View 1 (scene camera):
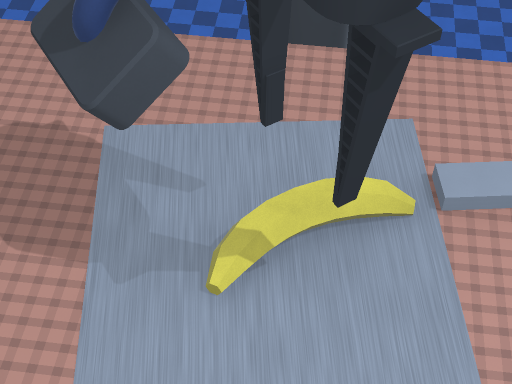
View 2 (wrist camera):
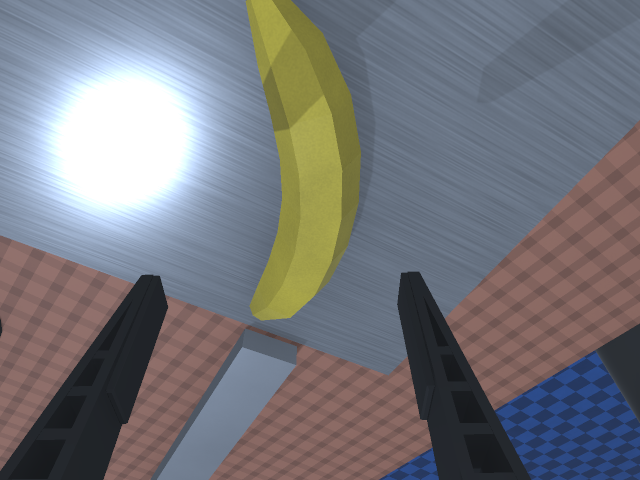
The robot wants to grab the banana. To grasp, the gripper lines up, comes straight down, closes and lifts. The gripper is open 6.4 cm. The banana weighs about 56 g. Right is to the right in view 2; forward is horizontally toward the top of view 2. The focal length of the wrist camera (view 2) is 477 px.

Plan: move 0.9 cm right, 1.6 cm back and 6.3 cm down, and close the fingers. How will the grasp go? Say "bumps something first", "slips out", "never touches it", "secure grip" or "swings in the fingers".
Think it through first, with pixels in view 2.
Open fingertips: (235, 215) and (395, 213)
Their height above the table: 0.7 cm
Way in: clear.
The fingers overlap it by 1.8 cm from their tips.
Width at the pads: 3.0 cm
Once gripped, the pads press on it about 5° from head-on.
Weight: about 56 g
Center of mass: (305, 197), 1.1 cm horizontally from the middle of where it's gripped
The pads can hold that.
Answer: secure grip
